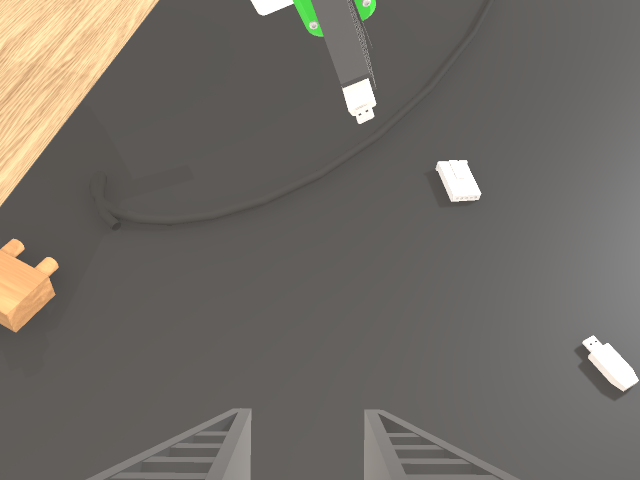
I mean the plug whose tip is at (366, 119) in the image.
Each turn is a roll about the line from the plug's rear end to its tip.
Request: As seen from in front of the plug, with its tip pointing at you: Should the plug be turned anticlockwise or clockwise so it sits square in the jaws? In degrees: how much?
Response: Clockwise, 8 degrees
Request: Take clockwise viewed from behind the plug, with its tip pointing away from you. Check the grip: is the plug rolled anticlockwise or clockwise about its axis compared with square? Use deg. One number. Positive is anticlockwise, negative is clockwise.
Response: -8
